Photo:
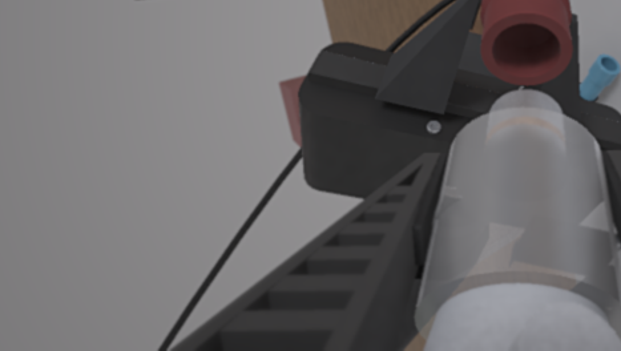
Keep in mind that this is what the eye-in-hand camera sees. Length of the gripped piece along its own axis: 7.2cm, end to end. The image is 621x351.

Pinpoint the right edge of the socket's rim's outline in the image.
[560, 51]

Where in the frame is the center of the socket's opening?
[526, 51]

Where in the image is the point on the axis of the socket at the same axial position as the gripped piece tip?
[527, 101]

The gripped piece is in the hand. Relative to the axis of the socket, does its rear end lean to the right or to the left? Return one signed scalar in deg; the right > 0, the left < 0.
-1

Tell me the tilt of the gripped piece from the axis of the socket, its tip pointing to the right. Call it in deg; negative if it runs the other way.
+1

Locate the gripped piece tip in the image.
[526, 116]

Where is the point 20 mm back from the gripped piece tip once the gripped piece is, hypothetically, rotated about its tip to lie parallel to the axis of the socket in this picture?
[527, 189]

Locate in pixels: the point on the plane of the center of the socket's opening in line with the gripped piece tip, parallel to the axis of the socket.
[525, 66]

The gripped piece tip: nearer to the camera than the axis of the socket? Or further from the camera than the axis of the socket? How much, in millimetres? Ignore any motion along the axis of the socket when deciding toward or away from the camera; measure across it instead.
5.1 mm further

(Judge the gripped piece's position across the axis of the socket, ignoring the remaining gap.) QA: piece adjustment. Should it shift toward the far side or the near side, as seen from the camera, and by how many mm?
Near side, 5.1 mm

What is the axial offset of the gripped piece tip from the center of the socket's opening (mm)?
18.8

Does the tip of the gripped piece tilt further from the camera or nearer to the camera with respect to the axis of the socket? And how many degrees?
3° further
